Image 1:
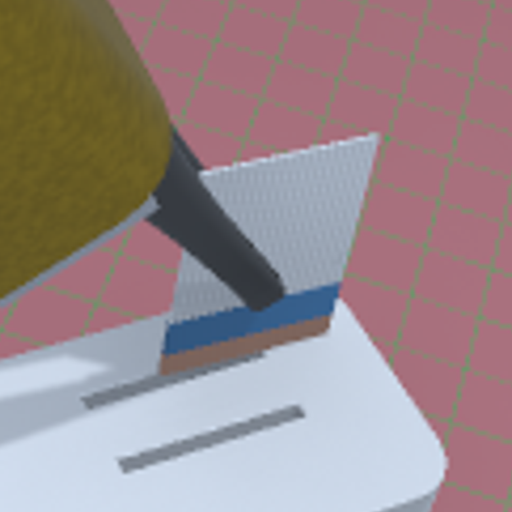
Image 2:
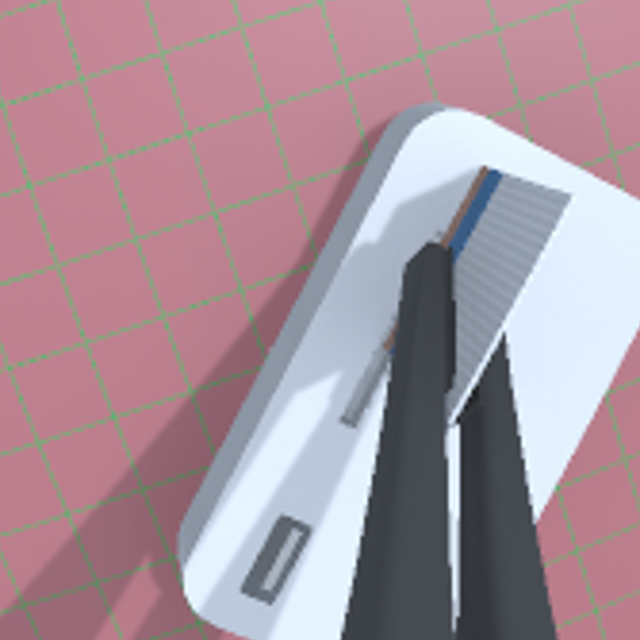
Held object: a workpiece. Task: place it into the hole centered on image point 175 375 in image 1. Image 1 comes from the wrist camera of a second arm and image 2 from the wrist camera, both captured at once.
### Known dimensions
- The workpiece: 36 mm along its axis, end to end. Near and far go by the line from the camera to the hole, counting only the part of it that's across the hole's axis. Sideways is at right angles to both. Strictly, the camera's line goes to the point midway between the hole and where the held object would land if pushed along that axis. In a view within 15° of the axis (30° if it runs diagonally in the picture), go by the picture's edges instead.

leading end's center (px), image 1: (244, 352)
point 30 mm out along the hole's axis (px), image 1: (210, 217)
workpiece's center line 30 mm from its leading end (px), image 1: (282, 188)
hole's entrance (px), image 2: (396, 331)
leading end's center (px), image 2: (435, 257)
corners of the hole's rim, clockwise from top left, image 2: (438, 231), (454, 239), (355, 429), (340, 422)
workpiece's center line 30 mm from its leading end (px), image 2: (497, 300)
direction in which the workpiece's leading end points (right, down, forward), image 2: [-0.22, 0.03, 0.98]
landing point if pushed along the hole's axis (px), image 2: (435, 257)
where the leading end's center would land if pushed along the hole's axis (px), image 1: (243, 354)
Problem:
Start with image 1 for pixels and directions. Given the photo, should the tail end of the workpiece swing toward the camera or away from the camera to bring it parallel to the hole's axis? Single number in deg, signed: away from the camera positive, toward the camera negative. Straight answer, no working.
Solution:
-2
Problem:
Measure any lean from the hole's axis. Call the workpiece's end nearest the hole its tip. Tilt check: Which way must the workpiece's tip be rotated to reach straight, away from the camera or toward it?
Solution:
The tip must be rotated 2° away from the camera.
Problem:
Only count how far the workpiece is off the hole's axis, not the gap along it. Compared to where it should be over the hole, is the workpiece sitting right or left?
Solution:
right
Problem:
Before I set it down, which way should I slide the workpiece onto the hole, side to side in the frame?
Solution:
Left
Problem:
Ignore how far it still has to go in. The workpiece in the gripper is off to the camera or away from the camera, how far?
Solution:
Away from the camera, 7 mm.
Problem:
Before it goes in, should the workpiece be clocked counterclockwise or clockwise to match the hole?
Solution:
counterclockwise
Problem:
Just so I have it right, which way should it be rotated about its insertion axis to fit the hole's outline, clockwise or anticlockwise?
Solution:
Anticlockwise
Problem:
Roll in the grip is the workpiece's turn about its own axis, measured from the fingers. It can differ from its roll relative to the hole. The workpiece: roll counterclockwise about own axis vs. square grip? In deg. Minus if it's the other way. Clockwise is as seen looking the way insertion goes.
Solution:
0
